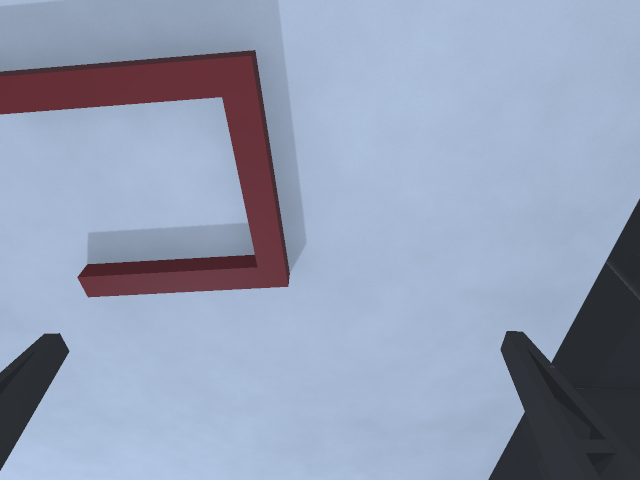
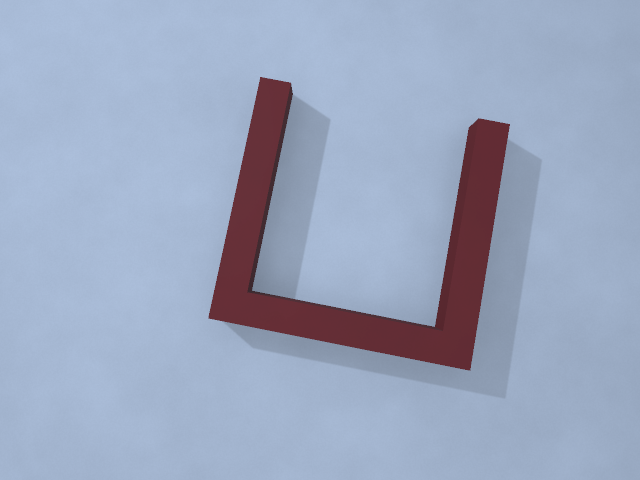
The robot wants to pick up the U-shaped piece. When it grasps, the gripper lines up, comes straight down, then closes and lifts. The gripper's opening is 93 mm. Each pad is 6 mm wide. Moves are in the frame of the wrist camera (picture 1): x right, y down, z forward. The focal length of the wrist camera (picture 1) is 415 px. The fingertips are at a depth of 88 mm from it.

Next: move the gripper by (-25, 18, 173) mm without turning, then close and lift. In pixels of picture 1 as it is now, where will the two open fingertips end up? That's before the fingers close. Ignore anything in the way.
(193, 303) and (341, 302)

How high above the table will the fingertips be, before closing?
10 mm

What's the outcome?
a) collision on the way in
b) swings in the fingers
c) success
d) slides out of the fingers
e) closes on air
e
